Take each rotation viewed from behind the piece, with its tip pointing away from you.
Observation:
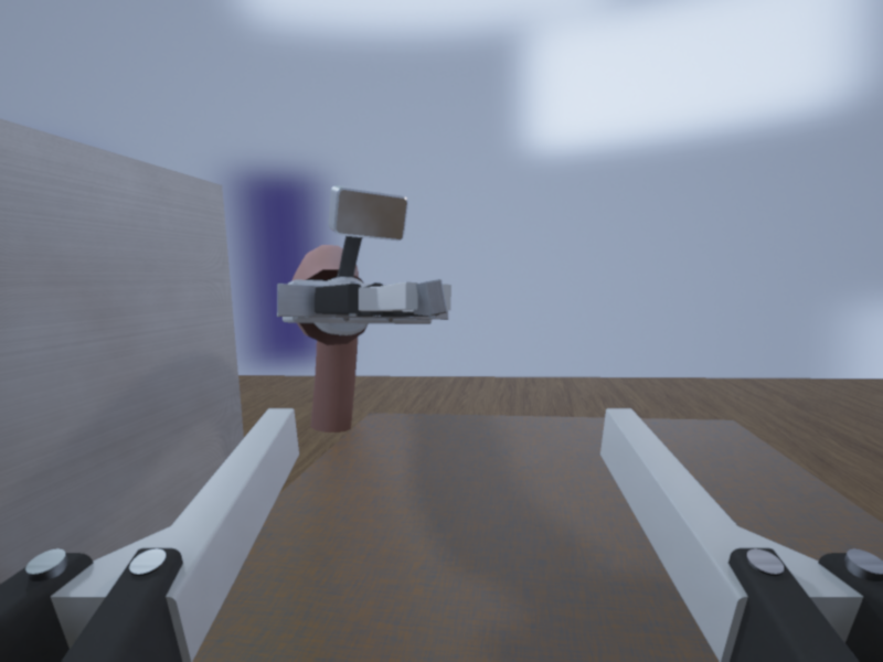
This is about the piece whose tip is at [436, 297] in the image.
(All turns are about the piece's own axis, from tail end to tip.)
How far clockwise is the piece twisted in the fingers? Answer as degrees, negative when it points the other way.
13

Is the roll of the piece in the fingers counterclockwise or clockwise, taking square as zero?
clockwise
